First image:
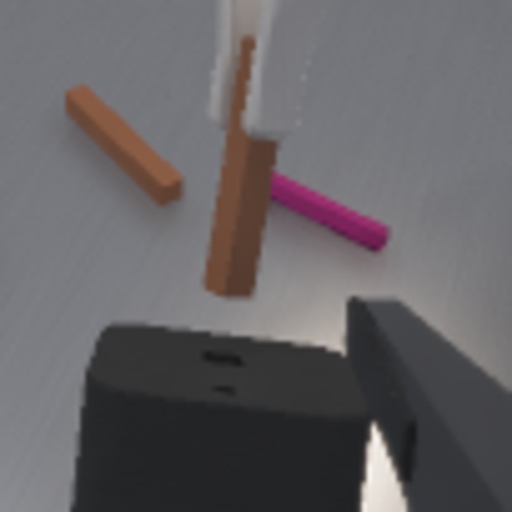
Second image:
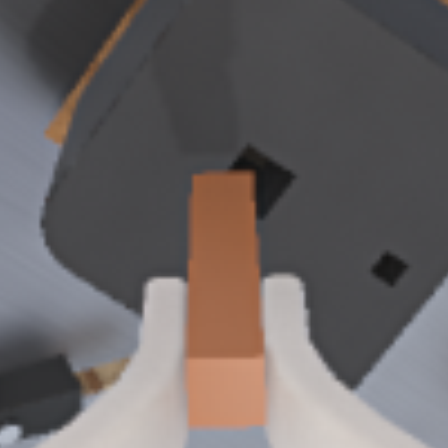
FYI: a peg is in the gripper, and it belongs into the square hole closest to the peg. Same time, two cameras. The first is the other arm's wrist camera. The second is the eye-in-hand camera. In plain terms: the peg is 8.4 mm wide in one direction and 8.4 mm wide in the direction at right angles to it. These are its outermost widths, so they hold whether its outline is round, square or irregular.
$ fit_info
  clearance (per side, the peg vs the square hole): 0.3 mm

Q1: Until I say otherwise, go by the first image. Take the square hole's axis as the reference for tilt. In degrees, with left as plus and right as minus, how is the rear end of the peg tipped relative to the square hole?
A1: -3°

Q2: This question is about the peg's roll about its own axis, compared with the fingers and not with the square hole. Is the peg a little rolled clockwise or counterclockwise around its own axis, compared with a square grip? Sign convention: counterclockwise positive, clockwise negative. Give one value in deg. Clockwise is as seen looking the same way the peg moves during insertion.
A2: 0

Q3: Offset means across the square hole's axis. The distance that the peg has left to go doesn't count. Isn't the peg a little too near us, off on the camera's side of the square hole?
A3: No

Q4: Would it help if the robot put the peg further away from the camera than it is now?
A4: No

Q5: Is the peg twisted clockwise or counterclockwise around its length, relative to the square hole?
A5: counterclockwise
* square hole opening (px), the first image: (222, 358)
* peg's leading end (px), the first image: (227, 293)
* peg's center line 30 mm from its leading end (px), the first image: (248, 164)
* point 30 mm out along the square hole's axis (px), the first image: (237, 228)
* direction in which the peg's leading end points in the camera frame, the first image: [-0.15, 0.98, 0.12]
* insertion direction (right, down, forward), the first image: [-0.10, 0.99, 0.11]
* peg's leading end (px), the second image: (222, 201)
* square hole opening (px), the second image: (255, 182)
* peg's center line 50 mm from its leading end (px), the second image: (225, 358)
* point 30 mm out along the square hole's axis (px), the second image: (255, 267)
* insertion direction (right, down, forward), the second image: [-0.02, -0.32, 0.95]
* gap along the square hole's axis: 14 mm
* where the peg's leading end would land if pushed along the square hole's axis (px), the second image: (224, 165)
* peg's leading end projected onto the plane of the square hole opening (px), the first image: (220, 352)
